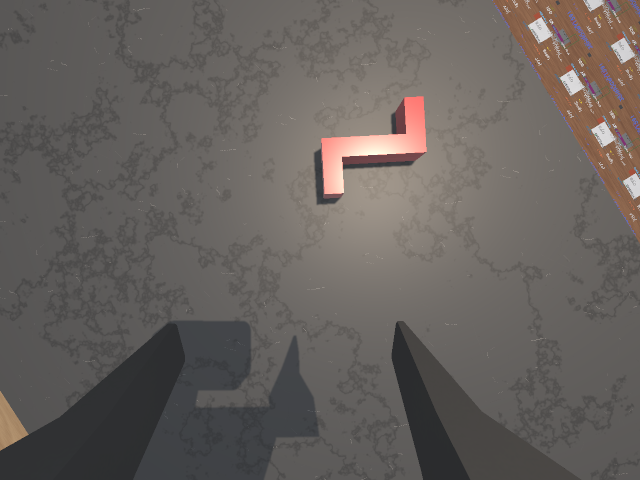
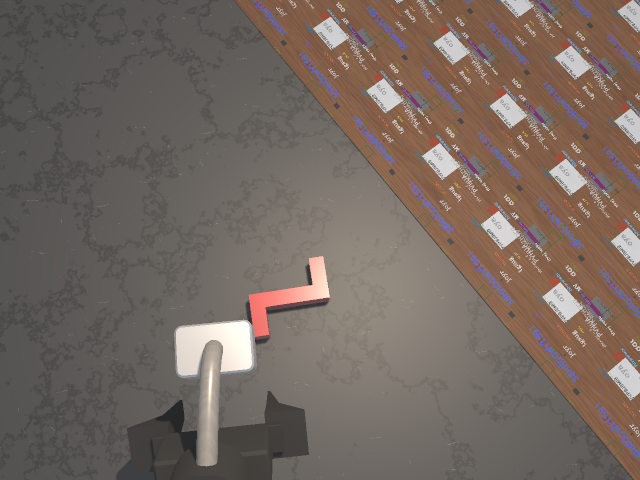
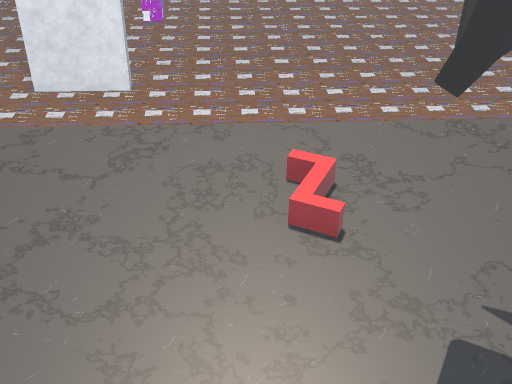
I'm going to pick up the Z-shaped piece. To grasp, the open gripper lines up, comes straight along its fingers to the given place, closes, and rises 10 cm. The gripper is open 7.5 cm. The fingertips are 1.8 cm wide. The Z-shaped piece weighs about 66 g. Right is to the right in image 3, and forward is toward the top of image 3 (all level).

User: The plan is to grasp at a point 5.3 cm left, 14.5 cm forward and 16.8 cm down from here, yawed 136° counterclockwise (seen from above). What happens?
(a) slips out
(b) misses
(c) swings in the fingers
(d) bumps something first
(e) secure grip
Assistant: d
